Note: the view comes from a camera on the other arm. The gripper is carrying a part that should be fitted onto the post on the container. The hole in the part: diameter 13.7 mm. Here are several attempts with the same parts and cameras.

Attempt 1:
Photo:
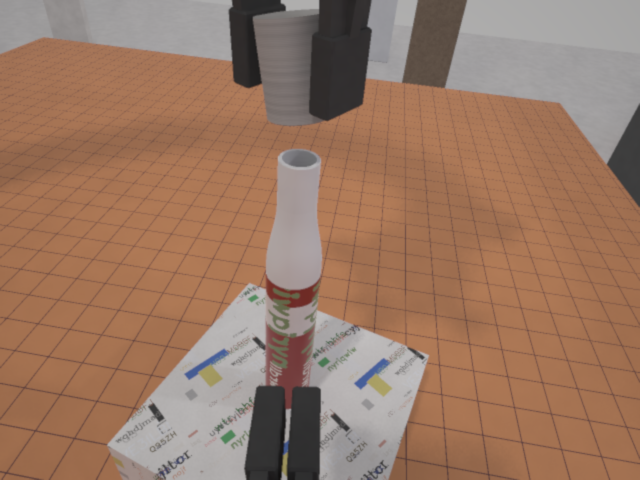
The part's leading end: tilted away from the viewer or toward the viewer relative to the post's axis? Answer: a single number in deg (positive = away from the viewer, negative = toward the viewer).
-7
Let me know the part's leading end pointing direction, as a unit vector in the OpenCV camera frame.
[0.08, 0.85, 0.53]
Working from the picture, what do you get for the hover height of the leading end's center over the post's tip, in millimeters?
12

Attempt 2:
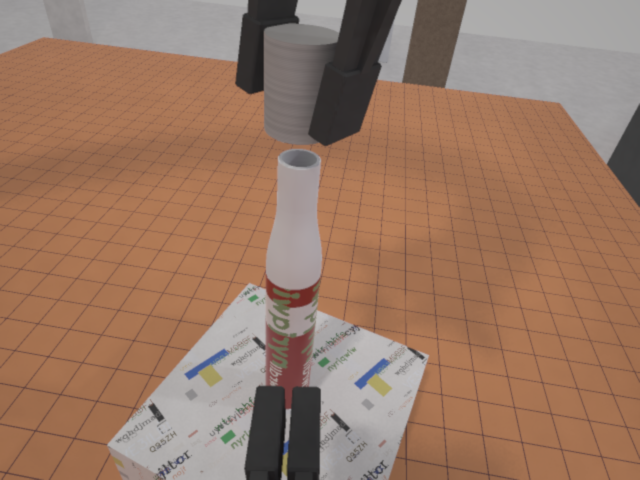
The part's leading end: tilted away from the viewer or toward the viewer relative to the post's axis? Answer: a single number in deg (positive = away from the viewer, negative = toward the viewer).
0
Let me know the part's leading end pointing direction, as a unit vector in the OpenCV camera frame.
[-0.08, 0.78, 0.62]
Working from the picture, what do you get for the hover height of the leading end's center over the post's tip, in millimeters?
9

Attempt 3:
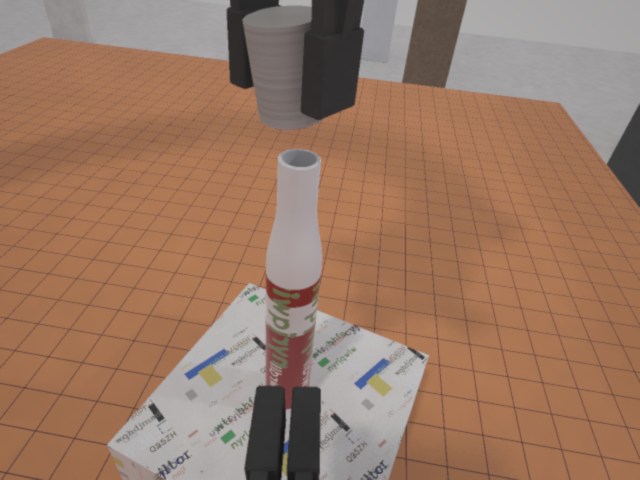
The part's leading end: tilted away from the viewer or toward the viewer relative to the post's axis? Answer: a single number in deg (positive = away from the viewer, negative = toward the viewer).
3
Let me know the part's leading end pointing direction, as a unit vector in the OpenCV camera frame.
[0.07, 0.75, 0.66]
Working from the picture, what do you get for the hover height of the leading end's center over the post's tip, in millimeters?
12

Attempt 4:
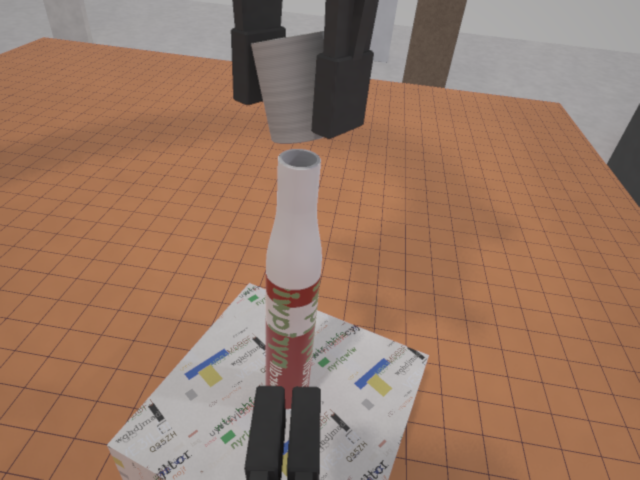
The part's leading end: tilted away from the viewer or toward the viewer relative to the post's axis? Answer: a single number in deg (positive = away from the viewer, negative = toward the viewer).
-13
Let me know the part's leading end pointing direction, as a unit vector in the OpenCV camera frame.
[0.16, 0.89, 0.43]
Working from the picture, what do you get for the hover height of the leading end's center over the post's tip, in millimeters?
8
